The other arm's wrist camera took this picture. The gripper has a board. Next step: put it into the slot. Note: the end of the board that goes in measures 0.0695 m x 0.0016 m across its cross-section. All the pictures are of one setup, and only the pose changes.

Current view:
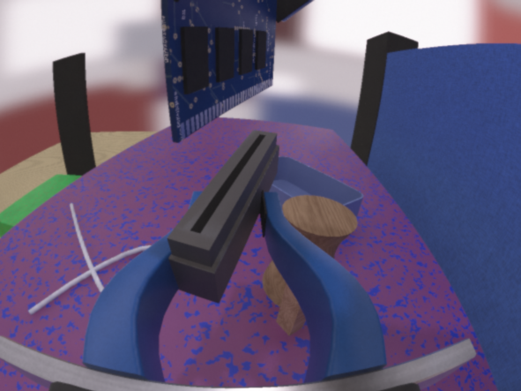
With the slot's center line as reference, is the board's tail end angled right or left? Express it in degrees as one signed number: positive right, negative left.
0.6
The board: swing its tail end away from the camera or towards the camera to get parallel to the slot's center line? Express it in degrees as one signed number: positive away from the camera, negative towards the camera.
0.3
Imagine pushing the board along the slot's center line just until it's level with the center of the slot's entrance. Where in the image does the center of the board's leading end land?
(239, 168)
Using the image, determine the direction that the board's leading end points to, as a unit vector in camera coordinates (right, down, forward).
[-0.02, 0.76, 0.65]

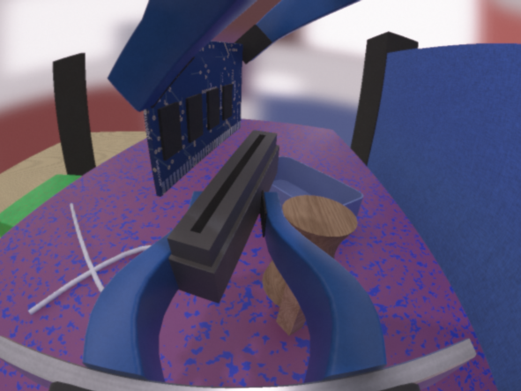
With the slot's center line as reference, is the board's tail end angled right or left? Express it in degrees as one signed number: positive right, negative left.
1.5
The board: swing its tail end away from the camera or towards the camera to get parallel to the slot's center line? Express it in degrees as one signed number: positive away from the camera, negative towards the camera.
-3.5
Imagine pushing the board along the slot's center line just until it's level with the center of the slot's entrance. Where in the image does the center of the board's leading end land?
(210, 159)
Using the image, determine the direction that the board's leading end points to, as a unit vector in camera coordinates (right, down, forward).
[-0.03, 0.80, 0.60]

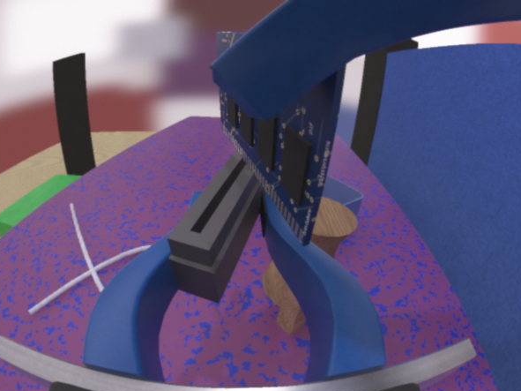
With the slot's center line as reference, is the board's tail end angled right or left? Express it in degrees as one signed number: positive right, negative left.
-0.9
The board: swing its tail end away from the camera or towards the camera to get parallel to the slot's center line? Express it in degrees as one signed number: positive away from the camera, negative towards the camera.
3.0
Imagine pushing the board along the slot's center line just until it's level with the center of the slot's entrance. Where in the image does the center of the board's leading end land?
(251, 182)
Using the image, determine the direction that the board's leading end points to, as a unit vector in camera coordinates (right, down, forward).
[0.01, 0.73, 0.68]

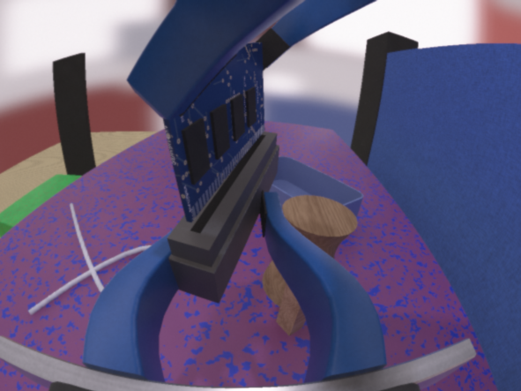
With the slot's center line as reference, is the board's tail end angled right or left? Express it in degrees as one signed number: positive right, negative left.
-3.5
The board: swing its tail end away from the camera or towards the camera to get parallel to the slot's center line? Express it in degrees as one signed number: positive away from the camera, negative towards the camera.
-1.2
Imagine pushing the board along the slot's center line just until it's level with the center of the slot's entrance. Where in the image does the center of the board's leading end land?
(236, 168)
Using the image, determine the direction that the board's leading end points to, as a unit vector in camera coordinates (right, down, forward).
[0.06, 0.77, 0.63]

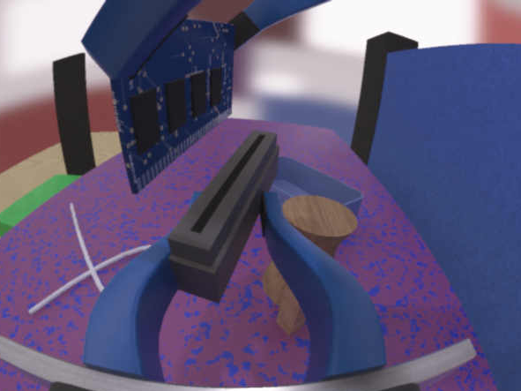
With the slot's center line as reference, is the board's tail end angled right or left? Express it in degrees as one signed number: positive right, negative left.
2.4
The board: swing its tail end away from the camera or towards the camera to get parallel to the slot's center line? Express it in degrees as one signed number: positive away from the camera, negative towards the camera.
0.4
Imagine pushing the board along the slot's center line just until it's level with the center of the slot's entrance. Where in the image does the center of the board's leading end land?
(198, 167)
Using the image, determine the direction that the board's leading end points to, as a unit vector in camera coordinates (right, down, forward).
[-0.05, 0.76, 0.65]

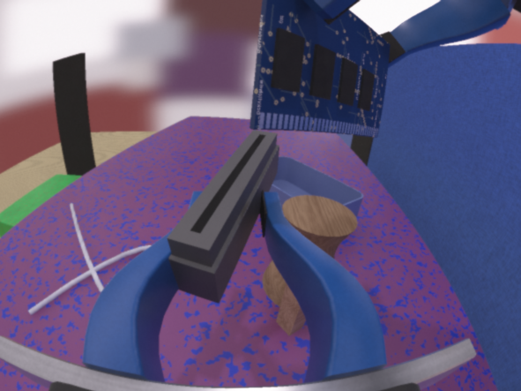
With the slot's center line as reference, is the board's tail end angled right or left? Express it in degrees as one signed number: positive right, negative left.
2.2
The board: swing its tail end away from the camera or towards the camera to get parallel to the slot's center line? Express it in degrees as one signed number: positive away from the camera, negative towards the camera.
-14.8
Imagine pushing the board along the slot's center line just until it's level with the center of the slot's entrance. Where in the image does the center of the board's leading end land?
(325, 181)
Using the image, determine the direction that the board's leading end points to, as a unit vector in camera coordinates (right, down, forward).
[-0.09, 0.90, 0.44]
